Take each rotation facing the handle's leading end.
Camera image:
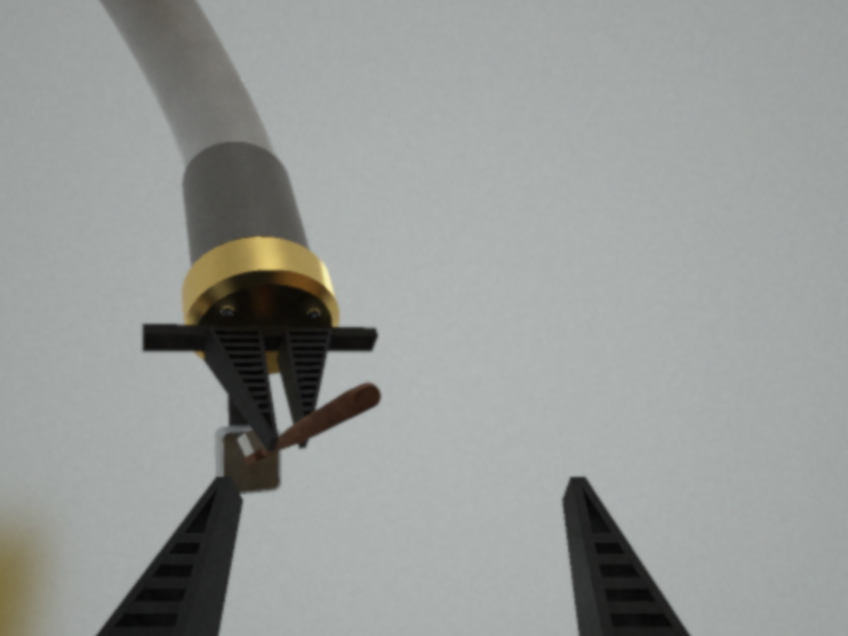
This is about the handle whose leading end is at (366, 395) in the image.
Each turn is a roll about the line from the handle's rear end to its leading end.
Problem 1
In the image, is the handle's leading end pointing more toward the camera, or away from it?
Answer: Toward
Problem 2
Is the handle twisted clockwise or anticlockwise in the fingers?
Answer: Anticlockwise
